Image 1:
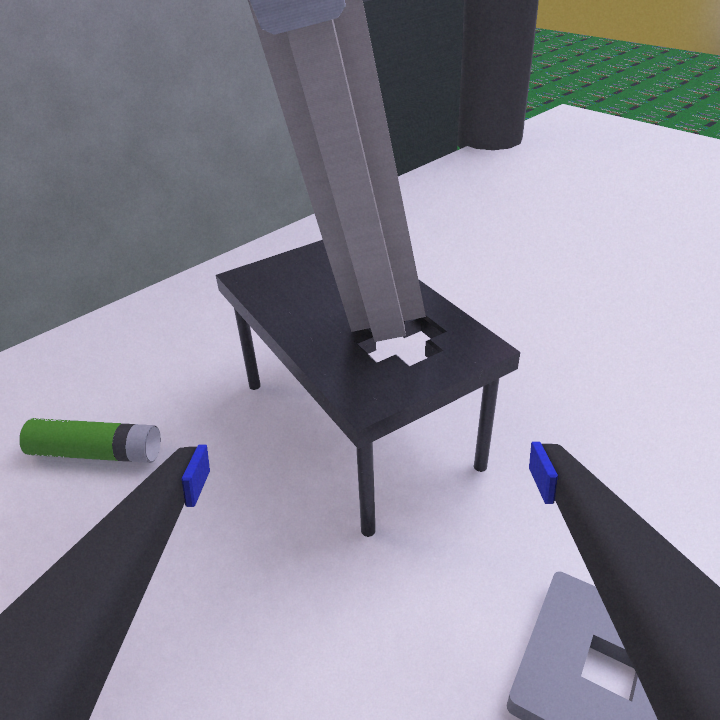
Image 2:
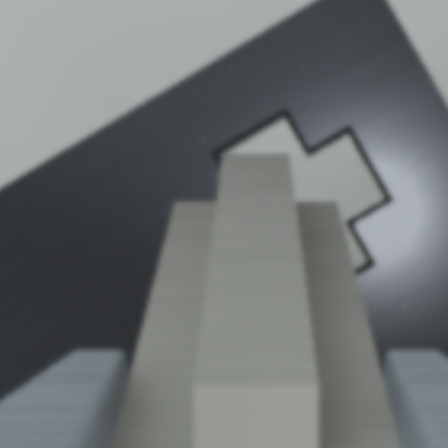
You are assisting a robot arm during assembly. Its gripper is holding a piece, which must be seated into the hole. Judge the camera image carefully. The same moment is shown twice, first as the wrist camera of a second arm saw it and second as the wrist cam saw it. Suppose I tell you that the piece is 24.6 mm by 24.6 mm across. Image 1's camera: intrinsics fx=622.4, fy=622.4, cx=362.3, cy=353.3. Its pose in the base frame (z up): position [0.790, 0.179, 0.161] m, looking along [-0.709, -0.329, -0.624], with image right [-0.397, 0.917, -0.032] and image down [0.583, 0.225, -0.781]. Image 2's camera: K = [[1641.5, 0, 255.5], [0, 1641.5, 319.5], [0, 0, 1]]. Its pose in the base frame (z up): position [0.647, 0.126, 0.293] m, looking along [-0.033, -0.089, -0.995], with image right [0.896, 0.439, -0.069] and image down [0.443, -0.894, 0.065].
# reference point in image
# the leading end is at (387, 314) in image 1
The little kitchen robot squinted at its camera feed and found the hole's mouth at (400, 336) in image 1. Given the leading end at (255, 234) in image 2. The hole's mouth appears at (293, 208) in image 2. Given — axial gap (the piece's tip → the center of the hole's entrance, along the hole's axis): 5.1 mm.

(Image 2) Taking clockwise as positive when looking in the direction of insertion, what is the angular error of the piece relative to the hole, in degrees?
31°
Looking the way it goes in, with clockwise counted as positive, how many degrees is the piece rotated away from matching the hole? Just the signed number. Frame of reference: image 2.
+31
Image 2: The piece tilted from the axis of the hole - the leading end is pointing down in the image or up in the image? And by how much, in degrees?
Up, 11°
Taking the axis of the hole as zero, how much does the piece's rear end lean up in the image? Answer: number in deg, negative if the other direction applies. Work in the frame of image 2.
-11
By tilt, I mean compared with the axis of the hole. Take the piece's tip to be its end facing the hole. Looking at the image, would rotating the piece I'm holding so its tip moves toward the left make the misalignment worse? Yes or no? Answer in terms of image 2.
Yes
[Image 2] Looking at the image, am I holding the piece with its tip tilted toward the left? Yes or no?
Yes
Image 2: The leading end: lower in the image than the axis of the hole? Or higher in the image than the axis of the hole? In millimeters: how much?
Lower, 3.9 mm
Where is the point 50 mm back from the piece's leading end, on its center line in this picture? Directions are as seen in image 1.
(352, 178)
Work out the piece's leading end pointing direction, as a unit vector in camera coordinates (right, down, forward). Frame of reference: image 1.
[0.22, 0.71, 0.67]
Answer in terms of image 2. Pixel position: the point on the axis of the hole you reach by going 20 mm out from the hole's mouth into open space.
(286, 208)
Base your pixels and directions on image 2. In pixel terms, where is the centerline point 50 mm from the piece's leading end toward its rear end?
(255, 316)
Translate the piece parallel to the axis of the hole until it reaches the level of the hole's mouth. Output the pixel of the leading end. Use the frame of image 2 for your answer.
(258, 233)
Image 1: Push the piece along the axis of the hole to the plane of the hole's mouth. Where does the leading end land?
(387, 327)
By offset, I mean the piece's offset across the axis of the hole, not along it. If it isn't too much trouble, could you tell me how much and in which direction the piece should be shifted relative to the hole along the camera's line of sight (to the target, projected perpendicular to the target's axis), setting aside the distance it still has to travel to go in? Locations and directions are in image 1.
5.1 mm toward the camera
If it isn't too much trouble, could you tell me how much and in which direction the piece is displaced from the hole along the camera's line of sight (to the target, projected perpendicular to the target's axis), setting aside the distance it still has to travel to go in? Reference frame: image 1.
5.1 mm away from the camera
